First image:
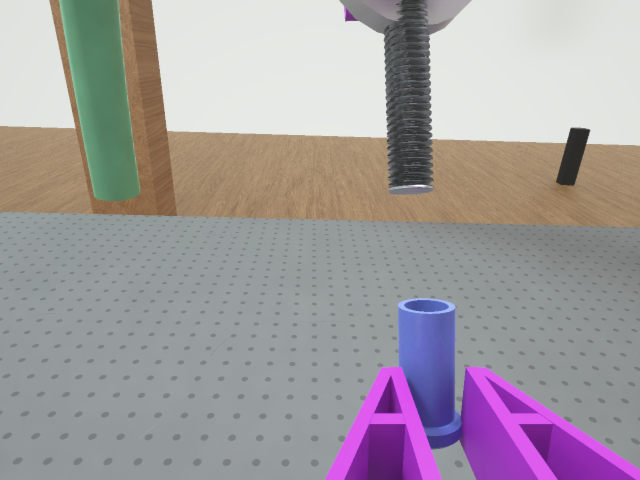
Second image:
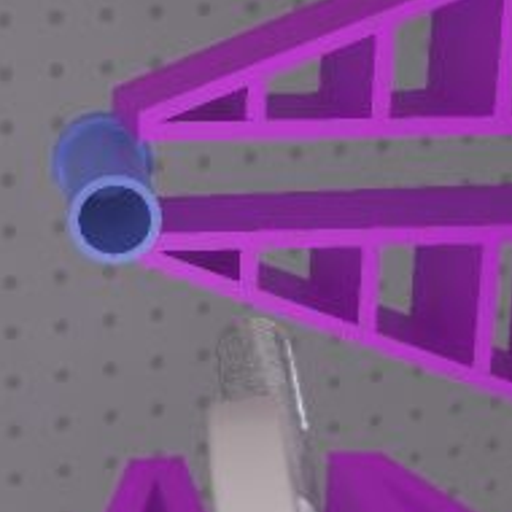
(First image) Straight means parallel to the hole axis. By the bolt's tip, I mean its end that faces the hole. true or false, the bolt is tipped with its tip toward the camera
true
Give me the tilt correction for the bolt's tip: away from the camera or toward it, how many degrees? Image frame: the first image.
Away from the camera, 8°
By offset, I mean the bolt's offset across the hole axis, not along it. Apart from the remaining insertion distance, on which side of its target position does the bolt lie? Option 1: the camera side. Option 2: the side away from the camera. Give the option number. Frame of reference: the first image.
1
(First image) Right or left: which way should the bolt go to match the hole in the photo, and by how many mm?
Right, 3 mm
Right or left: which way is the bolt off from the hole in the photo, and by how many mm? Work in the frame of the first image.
Left, 3 mm
